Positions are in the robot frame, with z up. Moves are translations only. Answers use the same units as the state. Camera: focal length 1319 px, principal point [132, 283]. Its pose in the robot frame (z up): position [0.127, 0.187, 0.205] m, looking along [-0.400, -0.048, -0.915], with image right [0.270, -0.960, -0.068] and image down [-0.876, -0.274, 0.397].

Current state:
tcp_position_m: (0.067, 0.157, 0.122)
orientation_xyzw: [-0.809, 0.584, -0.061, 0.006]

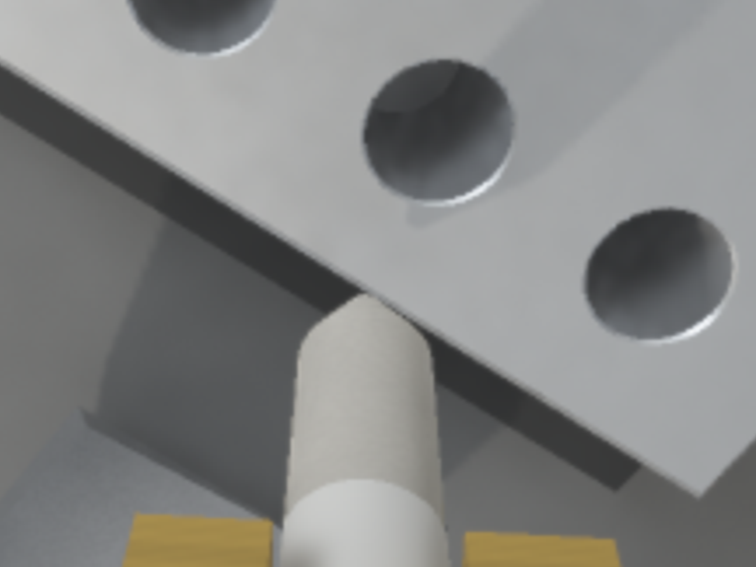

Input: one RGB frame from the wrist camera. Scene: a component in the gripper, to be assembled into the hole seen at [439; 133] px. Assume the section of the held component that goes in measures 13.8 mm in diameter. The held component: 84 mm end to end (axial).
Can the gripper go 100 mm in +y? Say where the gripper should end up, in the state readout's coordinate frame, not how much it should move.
(0.067, 0.257, 0.122)
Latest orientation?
[-0.809, 0.584, -0.061, 0.006]
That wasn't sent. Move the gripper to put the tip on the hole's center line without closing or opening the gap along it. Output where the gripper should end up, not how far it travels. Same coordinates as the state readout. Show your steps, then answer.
Now at (0.067, 0.157, 0.122)
Move by (0.019, -0.003, 0.000)
x: 0.067 + 0.019 = 0.086
y: 0.157 - 0.003 = 0.154
z: 0.122 + 0.000 = 0.122
Answer: (0.086, 0.154, 0.122)
